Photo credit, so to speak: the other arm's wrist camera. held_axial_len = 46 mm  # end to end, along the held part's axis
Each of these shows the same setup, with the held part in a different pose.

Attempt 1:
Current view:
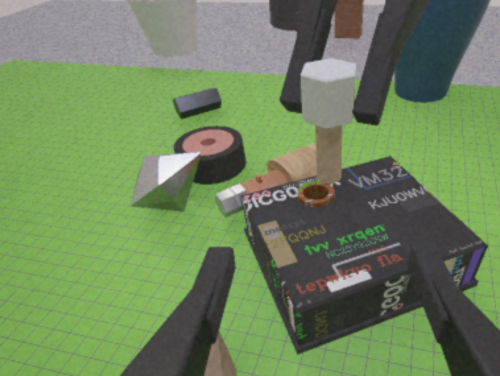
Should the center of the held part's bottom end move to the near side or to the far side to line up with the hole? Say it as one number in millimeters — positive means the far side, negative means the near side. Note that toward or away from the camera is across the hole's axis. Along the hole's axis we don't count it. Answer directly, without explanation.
+4.3

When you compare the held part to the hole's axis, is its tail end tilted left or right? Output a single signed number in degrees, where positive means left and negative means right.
0

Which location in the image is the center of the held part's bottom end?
[328, 179]

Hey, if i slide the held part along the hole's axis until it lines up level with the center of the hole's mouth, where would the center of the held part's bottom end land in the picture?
[328, 197]

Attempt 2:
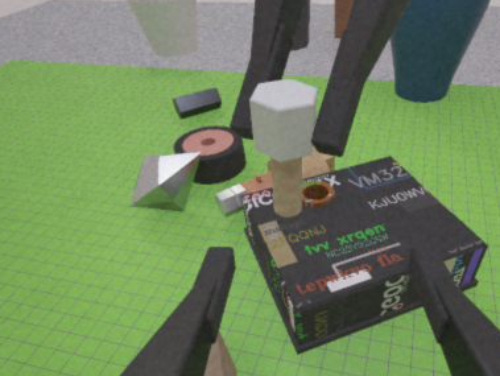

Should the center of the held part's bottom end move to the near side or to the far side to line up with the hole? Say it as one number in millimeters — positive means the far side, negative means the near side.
+27.9

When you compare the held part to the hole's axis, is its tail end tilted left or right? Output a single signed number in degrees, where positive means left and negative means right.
-3

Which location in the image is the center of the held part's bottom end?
[287, 210]

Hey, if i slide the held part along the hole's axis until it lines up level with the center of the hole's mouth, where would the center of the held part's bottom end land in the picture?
[290, 234]

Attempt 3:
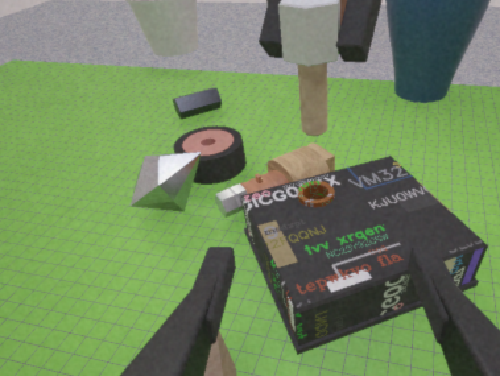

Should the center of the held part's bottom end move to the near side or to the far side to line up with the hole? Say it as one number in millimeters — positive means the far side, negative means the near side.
+0.1

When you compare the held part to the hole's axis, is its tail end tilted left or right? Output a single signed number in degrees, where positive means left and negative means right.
0

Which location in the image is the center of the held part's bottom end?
[314, 131]

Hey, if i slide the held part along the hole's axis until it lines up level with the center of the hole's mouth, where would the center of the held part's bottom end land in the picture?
[316, 191]

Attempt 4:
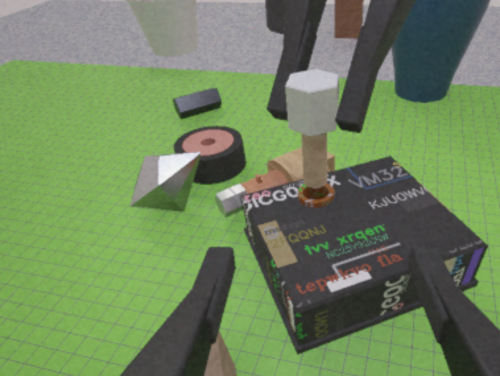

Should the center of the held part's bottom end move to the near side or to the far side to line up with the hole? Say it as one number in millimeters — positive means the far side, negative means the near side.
0.0

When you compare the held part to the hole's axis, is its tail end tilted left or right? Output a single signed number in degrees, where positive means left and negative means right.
0

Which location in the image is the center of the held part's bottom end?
[315, 183]

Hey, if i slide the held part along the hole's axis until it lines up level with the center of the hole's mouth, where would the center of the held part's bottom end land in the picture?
[315, 191]

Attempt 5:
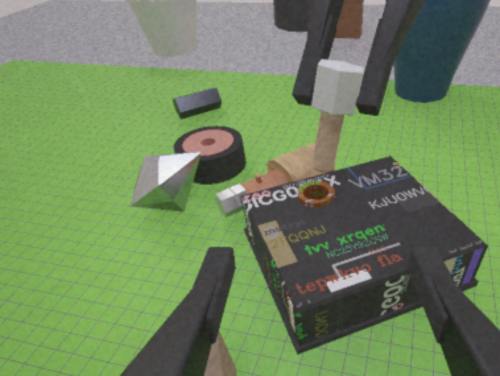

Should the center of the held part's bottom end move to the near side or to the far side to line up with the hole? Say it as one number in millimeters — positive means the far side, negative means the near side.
-13.9

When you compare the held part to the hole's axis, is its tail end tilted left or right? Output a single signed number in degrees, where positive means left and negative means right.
-11

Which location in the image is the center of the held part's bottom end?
[322, 168]

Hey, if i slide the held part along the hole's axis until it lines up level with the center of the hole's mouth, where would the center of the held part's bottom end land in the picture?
[322, 174]

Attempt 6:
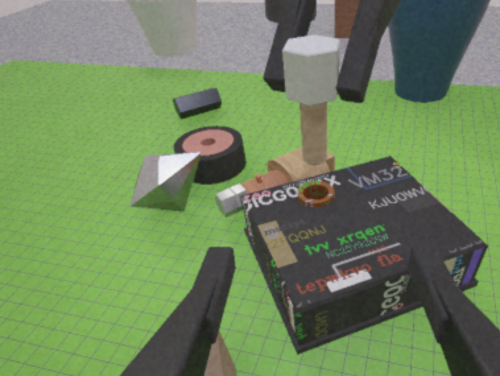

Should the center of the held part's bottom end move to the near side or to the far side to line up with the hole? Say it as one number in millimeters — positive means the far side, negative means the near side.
0.0

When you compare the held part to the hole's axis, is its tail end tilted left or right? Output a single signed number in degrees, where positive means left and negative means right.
0

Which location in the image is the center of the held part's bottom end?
[314, 160]

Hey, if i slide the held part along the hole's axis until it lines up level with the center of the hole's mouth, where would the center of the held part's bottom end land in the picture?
[315, 191]

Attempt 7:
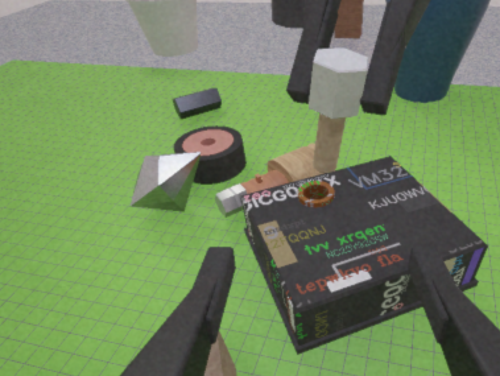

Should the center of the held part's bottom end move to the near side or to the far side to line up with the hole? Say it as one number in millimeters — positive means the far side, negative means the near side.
-0.3

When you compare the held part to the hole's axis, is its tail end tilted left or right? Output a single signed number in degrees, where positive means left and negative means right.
-8

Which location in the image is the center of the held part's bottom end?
[324, 167]

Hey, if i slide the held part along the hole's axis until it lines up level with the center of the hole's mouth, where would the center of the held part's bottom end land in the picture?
[324, 191]

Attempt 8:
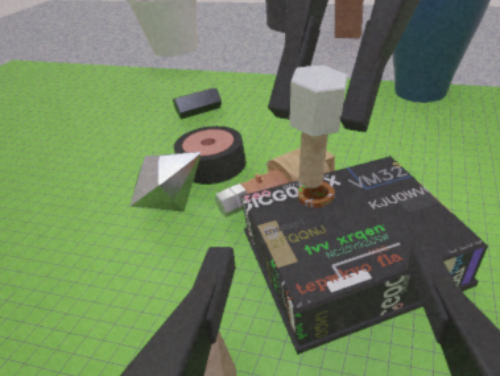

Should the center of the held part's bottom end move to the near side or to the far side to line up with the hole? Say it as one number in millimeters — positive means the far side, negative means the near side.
+4.3

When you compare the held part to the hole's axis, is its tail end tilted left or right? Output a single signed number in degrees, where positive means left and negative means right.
-6

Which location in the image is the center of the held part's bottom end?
[310, 182]

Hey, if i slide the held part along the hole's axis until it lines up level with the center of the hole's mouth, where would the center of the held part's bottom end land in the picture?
[310, 197]
